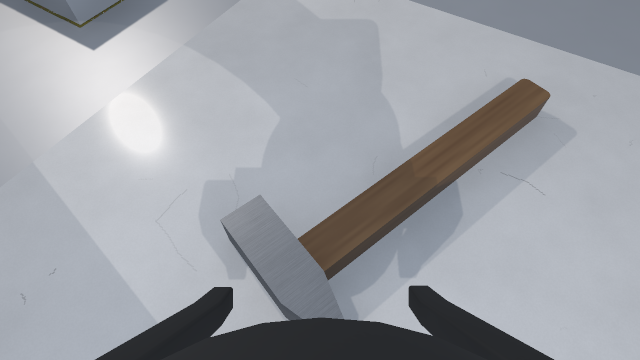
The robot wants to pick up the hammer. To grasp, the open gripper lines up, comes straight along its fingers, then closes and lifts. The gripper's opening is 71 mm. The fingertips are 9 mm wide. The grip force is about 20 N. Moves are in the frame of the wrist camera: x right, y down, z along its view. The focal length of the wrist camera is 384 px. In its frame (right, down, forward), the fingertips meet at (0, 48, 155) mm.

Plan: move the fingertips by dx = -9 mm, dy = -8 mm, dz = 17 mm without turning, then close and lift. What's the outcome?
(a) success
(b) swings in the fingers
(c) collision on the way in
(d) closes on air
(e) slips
a
